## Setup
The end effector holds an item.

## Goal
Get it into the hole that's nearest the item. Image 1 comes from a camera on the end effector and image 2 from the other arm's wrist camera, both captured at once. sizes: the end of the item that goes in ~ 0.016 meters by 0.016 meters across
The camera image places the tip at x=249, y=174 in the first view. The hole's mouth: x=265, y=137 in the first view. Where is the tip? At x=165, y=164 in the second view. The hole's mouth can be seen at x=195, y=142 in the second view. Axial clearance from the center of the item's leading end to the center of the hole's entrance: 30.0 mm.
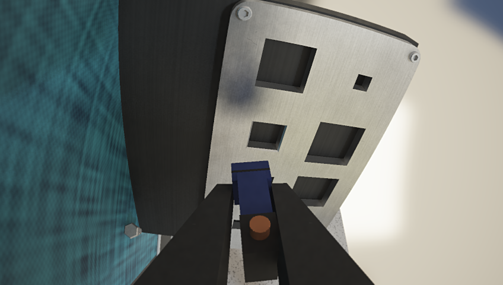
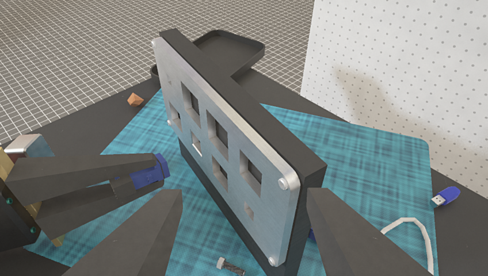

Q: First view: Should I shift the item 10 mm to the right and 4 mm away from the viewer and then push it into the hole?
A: No. Turn the item 11.9 degrees clockwise, as seen from its tail end. Then make that move, and slide it straight in.
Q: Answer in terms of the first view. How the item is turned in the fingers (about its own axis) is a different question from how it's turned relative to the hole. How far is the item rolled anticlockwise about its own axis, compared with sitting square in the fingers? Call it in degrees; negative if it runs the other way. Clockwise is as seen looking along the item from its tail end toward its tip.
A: 0.4
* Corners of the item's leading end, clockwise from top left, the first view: x=231, y=163, x=267, y=160, x=266, y=183, x=234, y=186
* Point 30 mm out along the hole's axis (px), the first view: x=272, y=177
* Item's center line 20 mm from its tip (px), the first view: x=254, y=209
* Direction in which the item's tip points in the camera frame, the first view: [-0.09, -0.63, 0.77]
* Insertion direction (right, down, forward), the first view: [-0.06, -0.63, 0.77]
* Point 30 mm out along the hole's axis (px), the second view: x=163, y=156
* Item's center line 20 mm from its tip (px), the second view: x=142, y=173
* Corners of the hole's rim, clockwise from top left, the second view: x=190, y=129, x=199, y=141, x=201, y=155, x=192, y=144
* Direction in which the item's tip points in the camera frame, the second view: [0.84, -0.35, 0.42]
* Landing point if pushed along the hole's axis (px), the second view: x=196, y=150
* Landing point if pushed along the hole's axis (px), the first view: x=246, y=133
